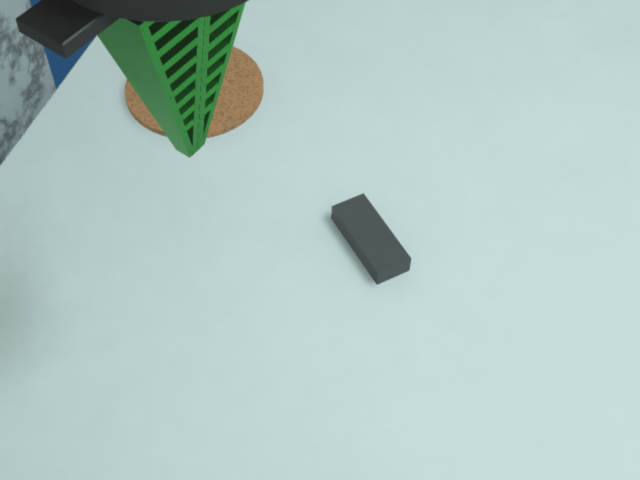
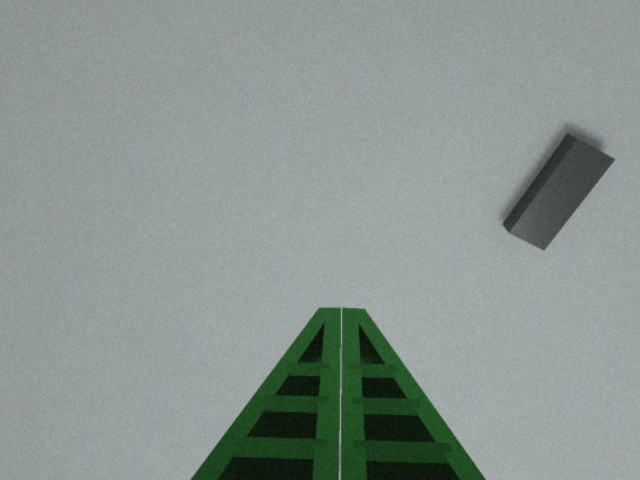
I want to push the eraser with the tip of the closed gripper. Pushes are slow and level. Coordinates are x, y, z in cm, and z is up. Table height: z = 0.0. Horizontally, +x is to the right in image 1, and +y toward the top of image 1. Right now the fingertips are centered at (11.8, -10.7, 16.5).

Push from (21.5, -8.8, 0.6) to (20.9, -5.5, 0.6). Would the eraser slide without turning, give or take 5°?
Yes.
